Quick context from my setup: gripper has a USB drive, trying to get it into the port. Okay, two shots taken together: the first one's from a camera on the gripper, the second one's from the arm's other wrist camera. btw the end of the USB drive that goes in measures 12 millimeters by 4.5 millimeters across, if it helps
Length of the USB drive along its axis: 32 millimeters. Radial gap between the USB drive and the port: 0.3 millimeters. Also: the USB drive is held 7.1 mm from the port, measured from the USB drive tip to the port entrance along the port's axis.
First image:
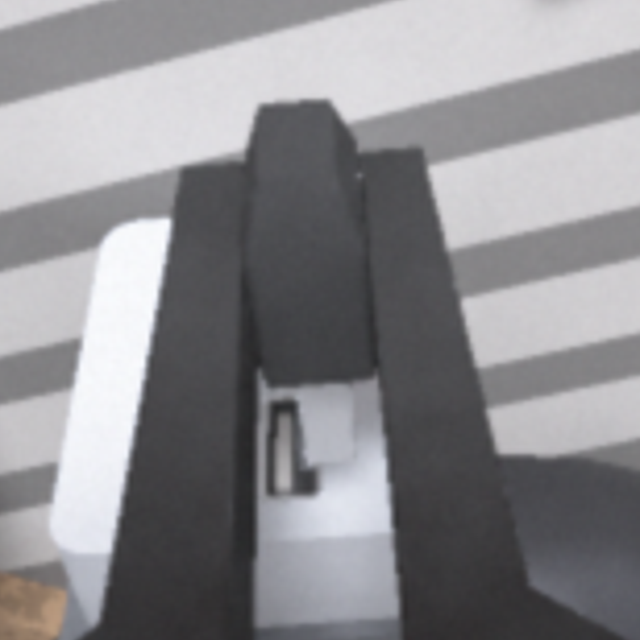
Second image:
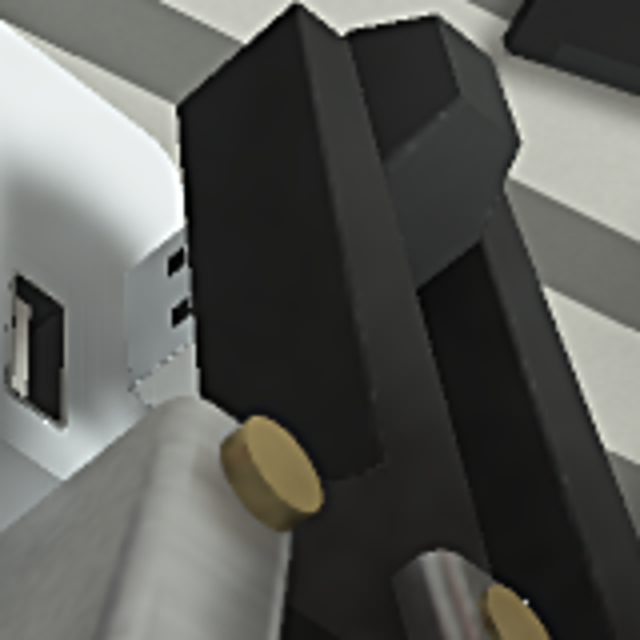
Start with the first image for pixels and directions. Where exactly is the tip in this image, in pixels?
(330, 415)

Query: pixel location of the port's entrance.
(291, 445)

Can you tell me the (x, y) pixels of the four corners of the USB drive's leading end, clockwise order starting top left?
(304, 371), (350, 367), (357, 461), (307, 466)

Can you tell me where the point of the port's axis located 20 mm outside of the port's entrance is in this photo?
(269, 301)

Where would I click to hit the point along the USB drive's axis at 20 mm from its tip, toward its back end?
(309, 255)

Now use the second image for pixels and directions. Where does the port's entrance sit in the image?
(37, 346)

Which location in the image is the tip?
(146, 347)

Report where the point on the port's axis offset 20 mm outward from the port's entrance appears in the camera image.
(228, 189)

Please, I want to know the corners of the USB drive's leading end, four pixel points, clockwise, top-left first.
(120, 275), (164, 306), (174, 424), (127, 392)

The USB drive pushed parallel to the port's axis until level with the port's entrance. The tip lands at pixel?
(80, 400)

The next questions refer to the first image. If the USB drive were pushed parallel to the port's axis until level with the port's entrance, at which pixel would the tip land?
(335, 462)

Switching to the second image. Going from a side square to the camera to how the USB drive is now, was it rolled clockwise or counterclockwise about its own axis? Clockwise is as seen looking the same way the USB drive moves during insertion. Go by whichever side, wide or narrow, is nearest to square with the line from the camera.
counterclockwise

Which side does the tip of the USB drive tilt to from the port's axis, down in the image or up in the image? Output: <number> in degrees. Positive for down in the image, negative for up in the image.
+1

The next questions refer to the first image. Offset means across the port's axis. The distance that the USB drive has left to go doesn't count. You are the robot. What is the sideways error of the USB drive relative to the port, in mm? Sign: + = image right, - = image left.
+4.1 mm
